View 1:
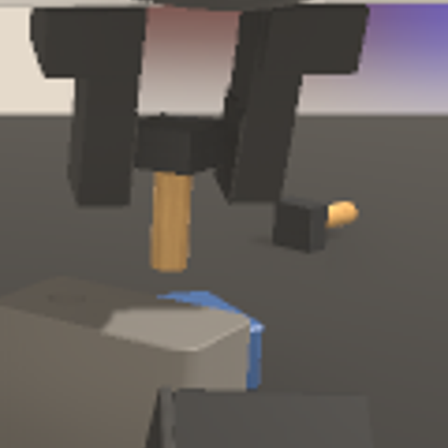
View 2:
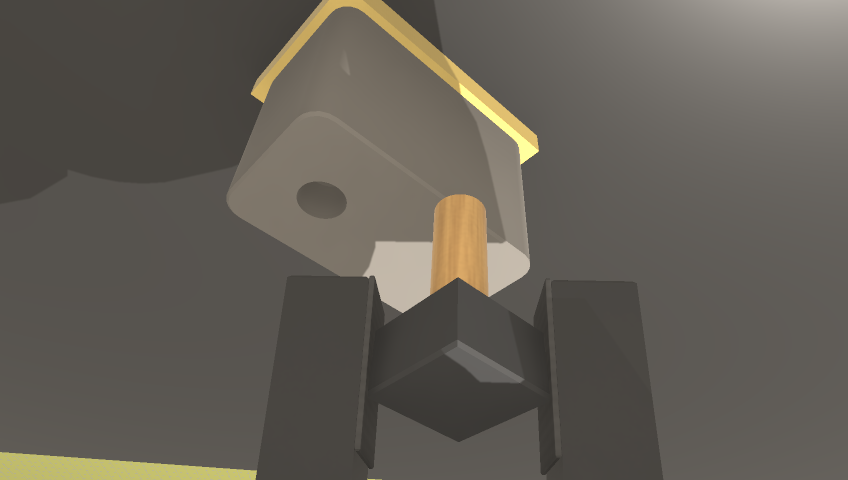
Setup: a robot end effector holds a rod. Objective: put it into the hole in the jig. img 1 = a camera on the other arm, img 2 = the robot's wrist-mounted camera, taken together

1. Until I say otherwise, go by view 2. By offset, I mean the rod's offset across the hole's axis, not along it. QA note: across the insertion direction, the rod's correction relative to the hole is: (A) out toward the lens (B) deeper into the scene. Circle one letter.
B
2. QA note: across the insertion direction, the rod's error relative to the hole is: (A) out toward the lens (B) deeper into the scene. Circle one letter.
A
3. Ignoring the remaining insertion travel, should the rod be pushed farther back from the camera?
Yes.
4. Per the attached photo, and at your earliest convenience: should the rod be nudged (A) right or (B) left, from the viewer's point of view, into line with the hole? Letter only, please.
B
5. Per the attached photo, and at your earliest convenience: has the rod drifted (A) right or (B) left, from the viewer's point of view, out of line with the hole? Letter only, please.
A
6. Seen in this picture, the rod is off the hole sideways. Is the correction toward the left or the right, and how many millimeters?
Toward the left, 24.8 mm
